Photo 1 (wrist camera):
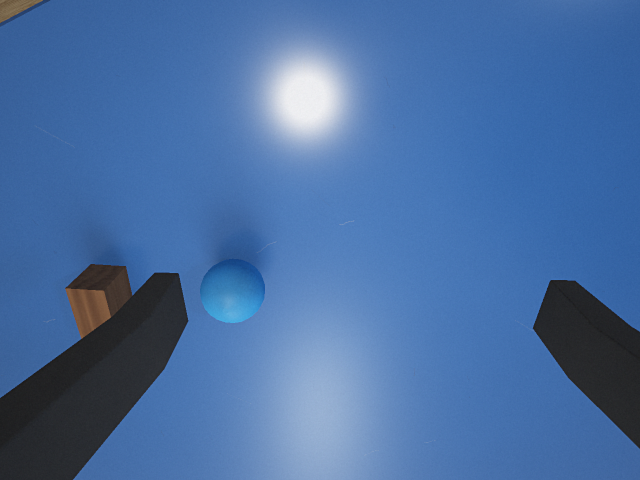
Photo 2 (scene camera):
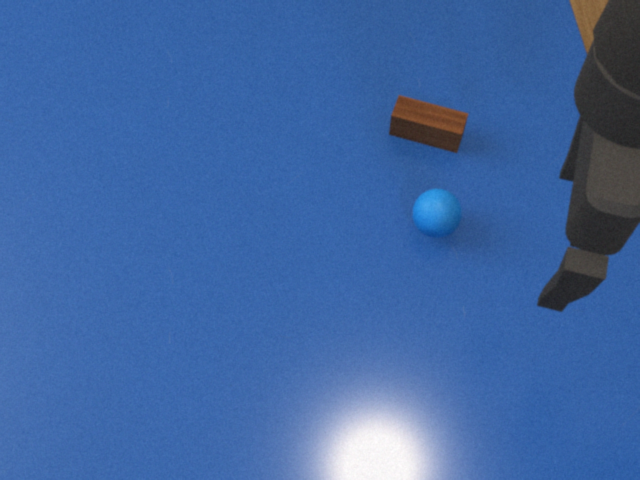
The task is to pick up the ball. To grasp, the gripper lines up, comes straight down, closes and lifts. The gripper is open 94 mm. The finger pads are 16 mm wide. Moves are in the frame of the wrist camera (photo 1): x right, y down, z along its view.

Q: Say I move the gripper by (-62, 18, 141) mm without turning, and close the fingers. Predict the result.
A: It's held firmly, and lifts cleanly.

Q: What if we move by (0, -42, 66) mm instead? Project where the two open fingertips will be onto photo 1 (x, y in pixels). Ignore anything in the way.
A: (238, 179) and (451, 182)

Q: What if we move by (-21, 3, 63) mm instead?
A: (188, 282) and (405, 286)
